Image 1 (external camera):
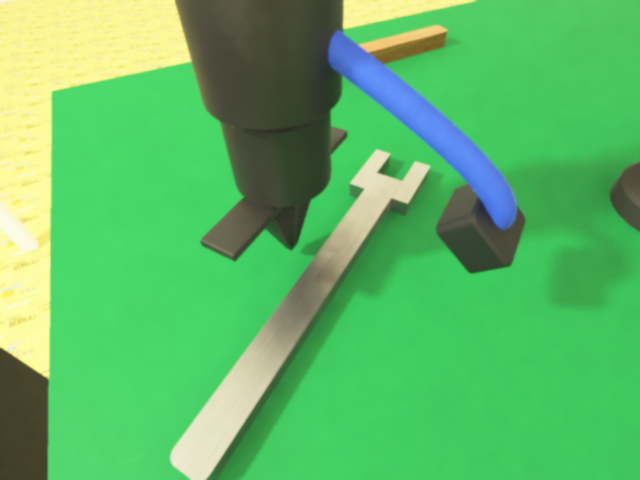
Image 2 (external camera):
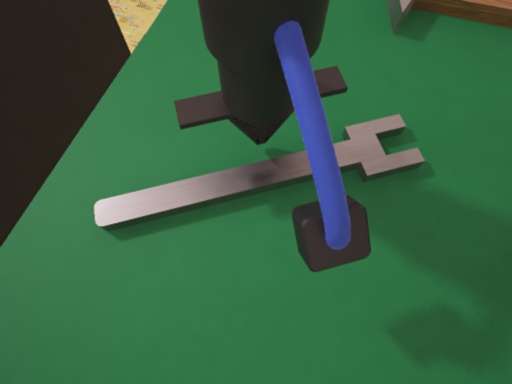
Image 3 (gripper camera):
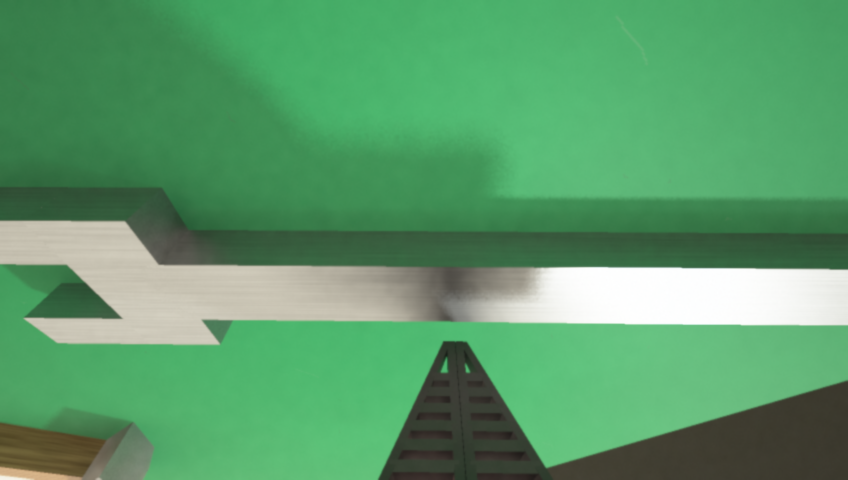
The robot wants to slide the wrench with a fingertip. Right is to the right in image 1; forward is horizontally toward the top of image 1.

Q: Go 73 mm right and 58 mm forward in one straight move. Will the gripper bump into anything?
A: Yes
